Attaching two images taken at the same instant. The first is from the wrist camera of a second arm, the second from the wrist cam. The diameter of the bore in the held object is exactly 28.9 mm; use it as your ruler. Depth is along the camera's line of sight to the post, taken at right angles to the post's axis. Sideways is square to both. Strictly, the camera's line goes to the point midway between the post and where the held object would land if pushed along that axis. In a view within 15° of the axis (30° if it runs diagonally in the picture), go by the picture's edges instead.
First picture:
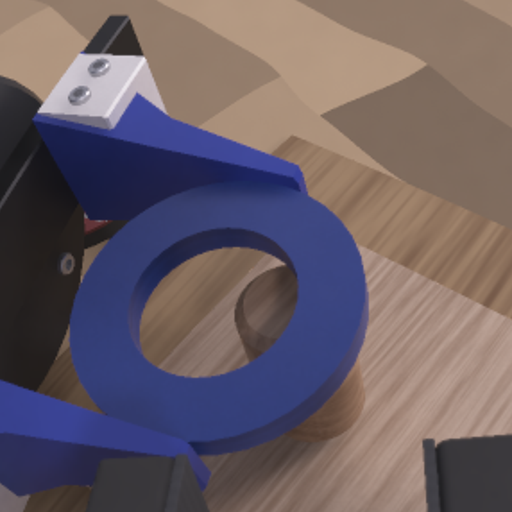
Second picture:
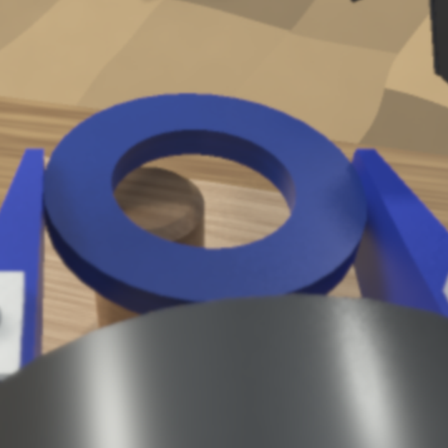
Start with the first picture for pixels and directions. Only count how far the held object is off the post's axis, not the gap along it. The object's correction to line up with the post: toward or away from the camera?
Away
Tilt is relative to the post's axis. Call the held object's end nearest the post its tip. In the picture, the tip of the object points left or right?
right
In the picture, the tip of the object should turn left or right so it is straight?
left
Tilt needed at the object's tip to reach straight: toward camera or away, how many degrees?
Toward, 4°
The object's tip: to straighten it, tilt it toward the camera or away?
Toward, by 4°.
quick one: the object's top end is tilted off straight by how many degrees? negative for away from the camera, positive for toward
+4°
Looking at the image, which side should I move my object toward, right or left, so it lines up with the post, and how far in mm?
Right, 12.0 mm
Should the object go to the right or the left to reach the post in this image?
The right
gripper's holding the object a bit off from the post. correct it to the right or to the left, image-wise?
to the right
